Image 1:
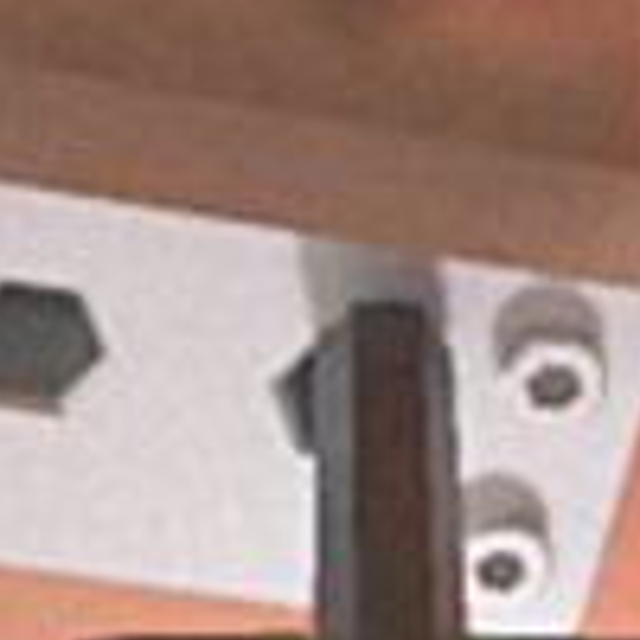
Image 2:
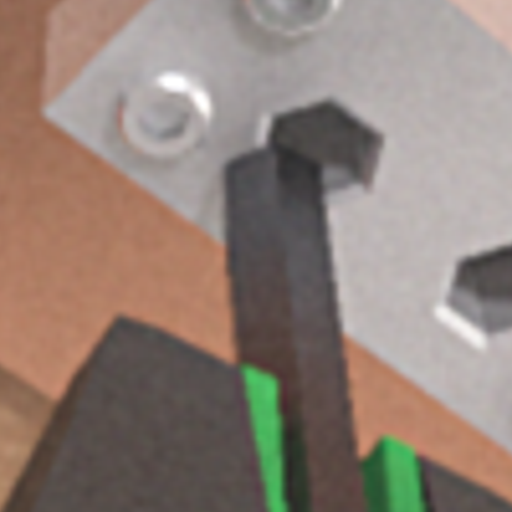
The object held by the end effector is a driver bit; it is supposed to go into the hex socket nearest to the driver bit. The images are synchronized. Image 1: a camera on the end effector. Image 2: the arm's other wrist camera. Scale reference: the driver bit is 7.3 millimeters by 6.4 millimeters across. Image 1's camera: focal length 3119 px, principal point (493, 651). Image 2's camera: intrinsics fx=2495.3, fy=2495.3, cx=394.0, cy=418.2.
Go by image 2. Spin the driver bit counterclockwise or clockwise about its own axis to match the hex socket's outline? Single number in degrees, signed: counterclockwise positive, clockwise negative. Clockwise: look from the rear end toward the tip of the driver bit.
-10
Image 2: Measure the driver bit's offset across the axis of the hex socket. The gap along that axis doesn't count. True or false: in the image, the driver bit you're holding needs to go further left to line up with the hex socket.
False
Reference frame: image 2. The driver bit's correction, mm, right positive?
3.1 mm
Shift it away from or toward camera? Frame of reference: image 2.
Toward
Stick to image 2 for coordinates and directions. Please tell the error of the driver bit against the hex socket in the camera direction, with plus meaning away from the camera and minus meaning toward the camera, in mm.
+1.7 mm
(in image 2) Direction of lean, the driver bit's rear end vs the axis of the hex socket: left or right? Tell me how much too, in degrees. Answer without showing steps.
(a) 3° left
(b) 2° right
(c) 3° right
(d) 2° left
b
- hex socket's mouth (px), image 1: (353, 398)
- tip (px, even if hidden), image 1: (385, 349)
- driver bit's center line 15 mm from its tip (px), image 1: (388, 513)
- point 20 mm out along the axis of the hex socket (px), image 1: (369, 626)
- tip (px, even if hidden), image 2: (270, 183)
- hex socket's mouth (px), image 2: (316, 156)
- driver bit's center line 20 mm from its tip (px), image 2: (290, 372)
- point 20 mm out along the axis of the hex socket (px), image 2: (331, 337)
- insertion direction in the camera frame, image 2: [-0.07, -0.62, 0.78]
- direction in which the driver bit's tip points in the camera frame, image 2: [-0.10, -0.63, 0.77]
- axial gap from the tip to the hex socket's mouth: 0.3 mm
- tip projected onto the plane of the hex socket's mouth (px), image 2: (270, 181)
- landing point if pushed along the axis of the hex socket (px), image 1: (384, 347)
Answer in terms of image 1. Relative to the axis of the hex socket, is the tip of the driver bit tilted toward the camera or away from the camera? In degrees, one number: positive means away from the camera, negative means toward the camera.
0
